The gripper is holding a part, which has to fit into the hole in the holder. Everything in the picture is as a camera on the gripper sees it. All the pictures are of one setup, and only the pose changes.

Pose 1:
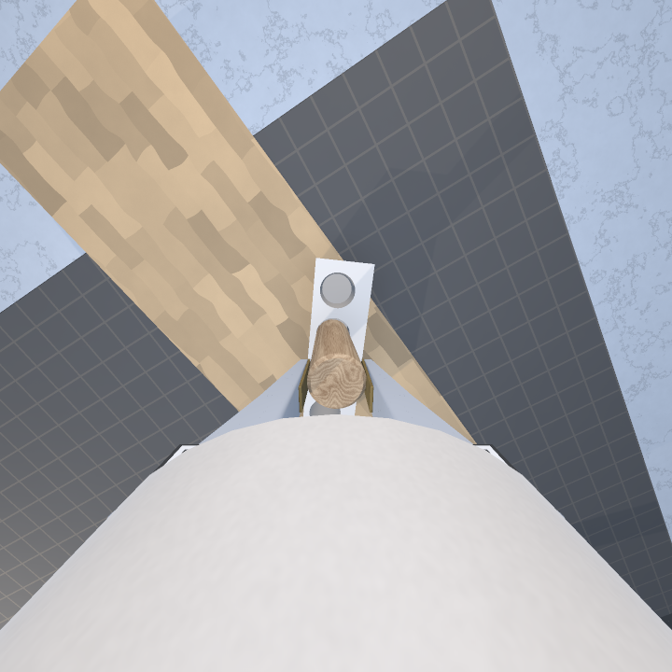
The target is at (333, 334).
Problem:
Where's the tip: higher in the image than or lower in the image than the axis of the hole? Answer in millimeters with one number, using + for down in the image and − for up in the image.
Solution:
0
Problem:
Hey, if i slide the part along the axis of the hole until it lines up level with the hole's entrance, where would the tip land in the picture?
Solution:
(332, 334)

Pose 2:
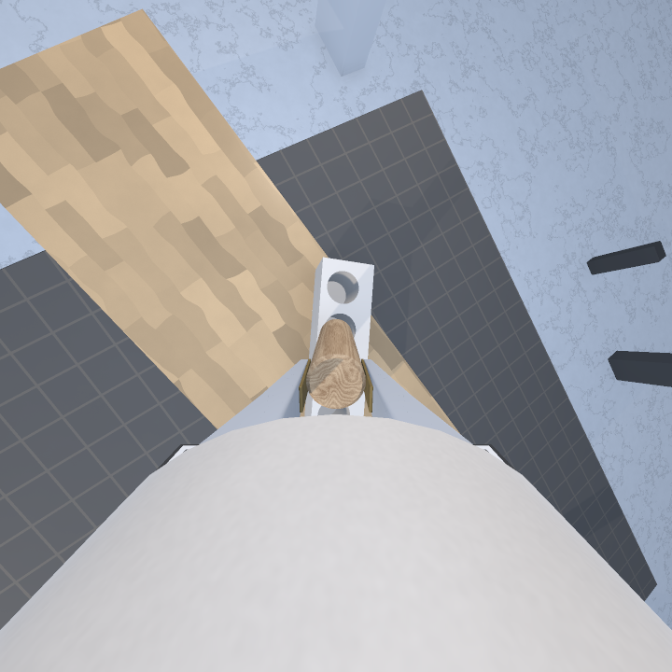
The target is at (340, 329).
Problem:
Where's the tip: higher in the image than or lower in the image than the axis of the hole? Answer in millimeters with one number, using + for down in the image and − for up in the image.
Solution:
5
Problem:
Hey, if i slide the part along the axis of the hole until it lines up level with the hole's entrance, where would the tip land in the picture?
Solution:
(334, 334)

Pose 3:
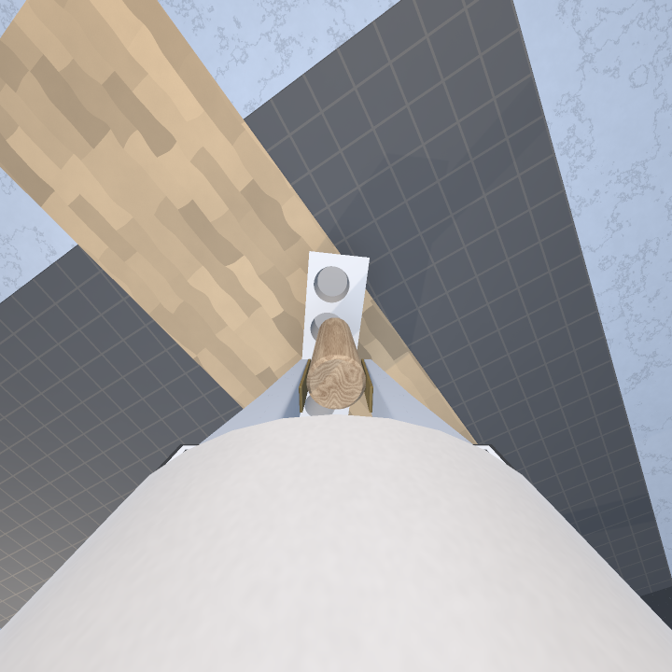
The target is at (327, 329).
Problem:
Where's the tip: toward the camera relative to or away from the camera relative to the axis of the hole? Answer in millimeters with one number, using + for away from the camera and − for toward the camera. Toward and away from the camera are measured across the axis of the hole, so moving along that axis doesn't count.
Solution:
3
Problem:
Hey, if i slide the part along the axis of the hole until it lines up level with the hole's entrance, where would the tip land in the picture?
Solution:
(334, 332)

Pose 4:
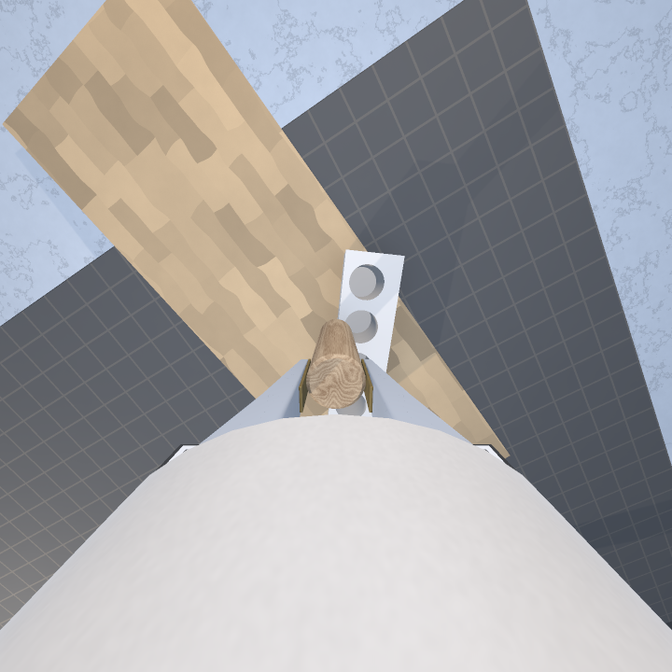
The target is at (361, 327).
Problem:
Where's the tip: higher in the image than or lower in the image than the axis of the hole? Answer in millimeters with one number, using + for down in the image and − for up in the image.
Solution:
7
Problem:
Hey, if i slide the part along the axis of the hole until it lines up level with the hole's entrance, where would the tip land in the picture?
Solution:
(336, 334)

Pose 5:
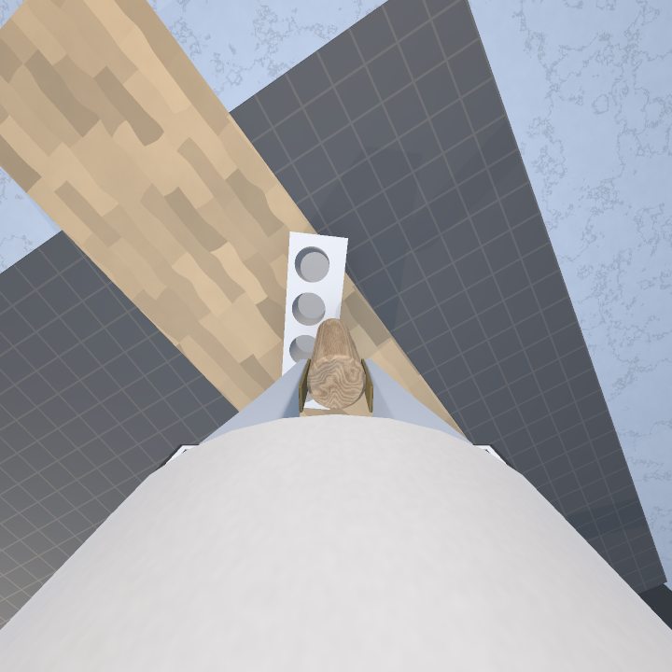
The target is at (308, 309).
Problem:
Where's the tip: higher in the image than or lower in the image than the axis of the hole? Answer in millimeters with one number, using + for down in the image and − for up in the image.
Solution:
23
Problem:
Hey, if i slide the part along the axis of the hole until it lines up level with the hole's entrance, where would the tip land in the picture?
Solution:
(332, 331)

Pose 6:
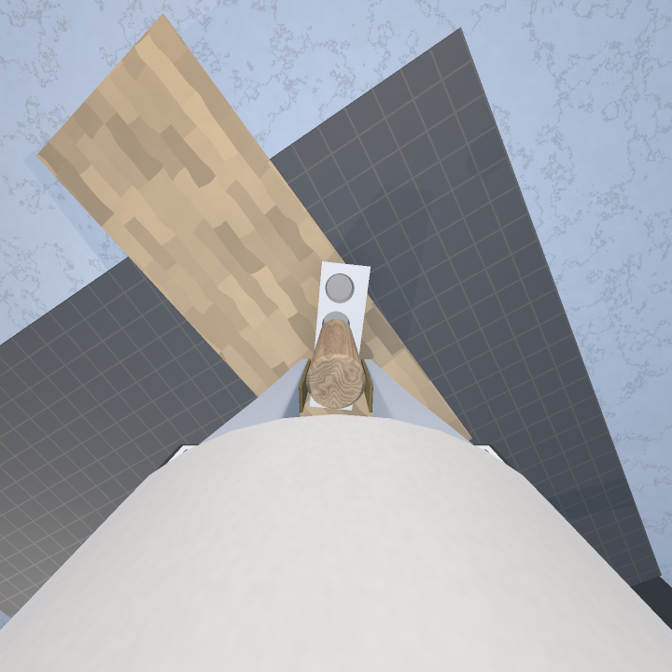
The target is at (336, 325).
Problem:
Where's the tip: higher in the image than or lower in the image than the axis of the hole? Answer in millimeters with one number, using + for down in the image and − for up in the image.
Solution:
0
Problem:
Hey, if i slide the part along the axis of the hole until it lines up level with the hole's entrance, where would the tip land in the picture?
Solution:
(336, 325)

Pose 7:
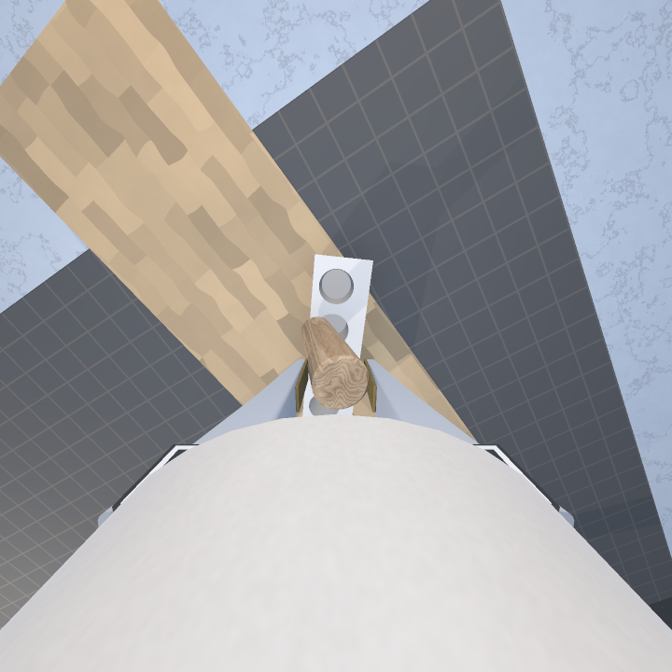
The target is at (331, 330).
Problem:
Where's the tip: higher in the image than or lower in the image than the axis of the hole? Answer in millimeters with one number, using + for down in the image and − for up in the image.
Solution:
0
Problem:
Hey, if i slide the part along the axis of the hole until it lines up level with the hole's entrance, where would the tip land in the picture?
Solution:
(317, 330)

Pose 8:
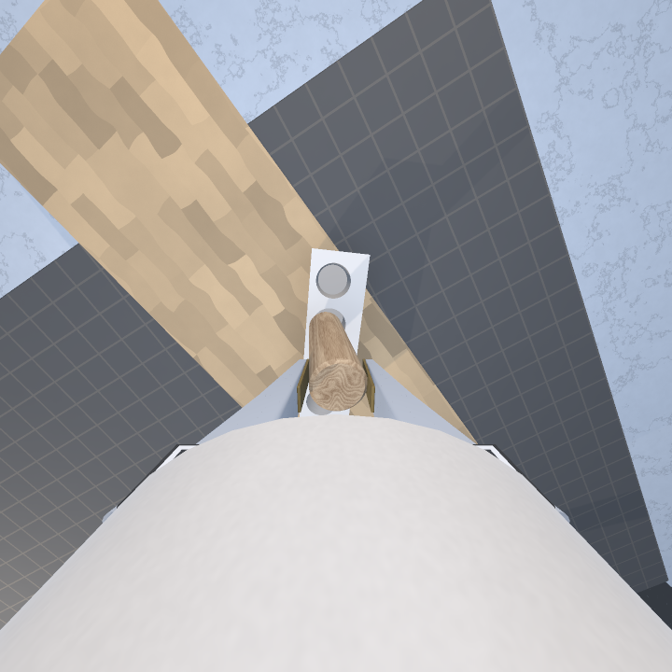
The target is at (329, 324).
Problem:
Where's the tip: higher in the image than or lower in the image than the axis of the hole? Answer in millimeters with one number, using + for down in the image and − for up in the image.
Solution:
1
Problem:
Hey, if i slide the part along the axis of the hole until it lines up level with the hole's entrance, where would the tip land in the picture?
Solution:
(325, 325)
